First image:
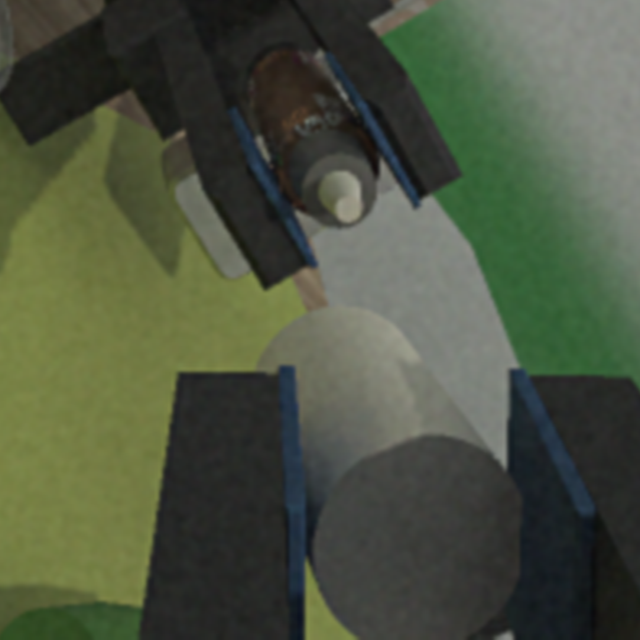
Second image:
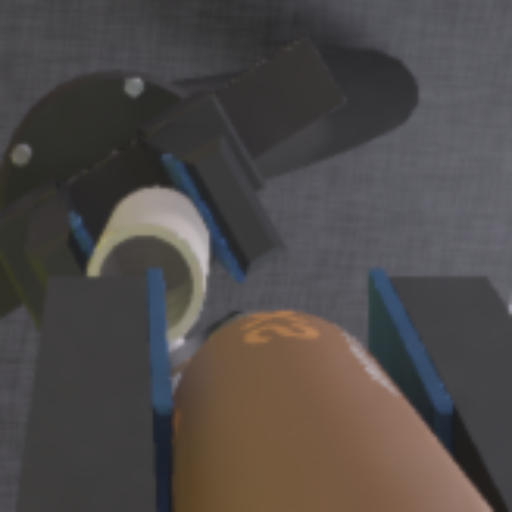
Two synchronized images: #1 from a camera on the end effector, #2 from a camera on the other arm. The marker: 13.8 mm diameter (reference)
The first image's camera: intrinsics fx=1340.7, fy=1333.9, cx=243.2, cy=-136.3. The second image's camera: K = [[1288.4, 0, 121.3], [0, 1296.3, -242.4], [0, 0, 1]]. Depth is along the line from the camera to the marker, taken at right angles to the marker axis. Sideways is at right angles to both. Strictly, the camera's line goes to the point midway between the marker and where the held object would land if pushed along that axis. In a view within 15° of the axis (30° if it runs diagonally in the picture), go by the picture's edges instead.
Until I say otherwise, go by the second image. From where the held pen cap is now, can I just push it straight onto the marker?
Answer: Not yet. Tilt the held pen cap's back end 5 deg left and 3 deg down in the image, pivoting on its leading end. Shift the held pen cap 9.4 mm right and 6.0 mm up in the image. Then guide it straight on.
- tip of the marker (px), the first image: x=348, y=209
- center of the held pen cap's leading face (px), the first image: x=335, y=391
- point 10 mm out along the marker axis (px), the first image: x=358, y=227
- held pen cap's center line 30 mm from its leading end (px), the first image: x=421, y=542
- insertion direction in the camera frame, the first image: [-0.06, -0.02, 1.00]
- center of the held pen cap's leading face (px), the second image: x=145, y=285
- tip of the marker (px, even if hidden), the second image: x=250, y=354
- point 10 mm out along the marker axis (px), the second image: x=241, y=331
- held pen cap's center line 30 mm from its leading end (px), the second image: x=157, y=242
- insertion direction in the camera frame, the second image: [0.00, -0.21, -0.98]
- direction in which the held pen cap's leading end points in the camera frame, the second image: [-0.09, -0.15, -0.98]
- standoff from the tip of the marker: 69.9 mm
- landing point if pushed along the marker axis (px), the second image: x=157, y=419
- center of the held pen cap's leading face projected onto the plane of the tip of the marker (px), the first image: x=277, y=206
